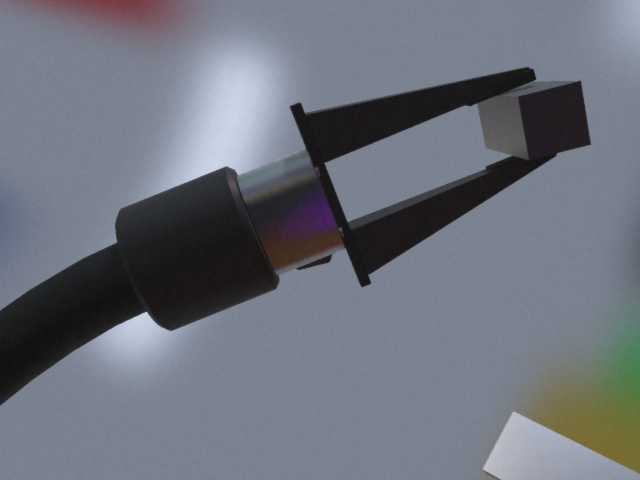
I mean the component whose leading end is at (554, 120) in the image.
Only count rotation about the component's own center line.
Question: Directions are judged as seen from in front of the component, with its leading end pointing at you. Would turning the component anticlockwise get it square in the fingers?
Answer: yes
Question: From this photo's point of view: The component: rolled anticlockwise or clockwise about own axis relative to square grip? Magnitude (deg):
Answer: clockwise, 8°
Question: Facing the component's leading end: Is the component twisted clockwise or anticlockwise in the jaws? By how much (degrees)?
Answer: clockwise, 8°
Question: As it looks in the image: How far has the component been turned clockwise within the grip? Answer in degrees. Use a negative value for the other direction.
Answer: 8
